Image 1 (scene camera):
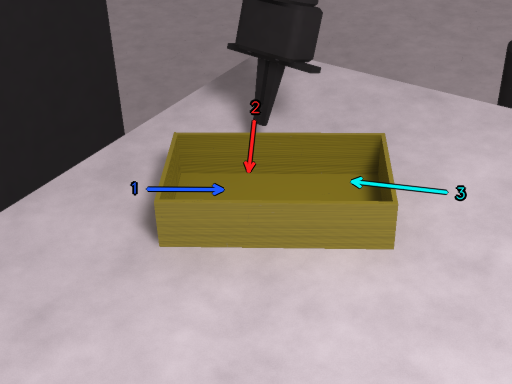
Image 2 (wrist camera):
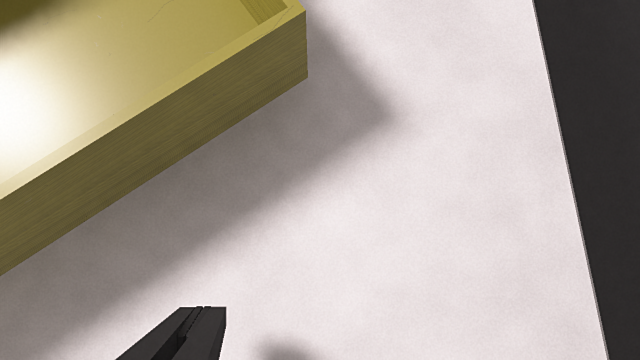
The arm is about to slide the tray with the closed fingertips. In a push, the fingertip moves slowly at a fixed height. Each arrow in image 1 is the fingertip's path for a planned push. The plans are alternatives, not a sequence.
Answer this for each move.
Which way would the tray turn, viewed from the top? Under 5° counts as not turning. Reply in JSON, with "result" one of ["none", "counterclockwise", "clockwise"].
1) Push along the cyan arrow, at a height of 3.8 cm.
{"result": "none"}
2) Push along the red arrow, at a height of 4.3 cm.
{"result": "counterclockwise"}
